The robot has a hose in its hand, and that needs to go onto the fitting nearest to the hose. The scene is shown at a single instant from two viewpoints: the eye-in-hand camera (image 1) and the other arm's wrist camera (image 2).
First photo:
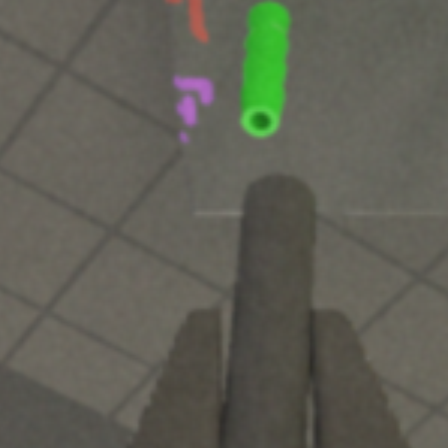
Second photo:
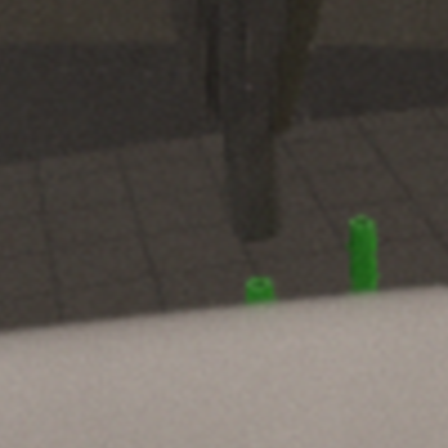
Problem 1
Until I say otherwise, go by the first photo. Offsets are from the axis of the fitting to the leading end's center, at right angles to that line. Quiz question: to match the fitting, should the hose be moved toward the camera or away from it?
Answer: Toward it
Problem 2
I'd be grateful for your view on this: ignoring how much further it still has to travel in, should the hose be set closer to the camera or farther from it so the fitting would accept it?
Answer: closer
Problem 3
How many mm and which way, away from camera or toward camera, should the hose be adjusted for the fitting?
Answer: 2.2 mm toward the camera.
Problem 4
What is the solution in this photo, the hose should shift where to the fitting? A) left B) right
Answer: A
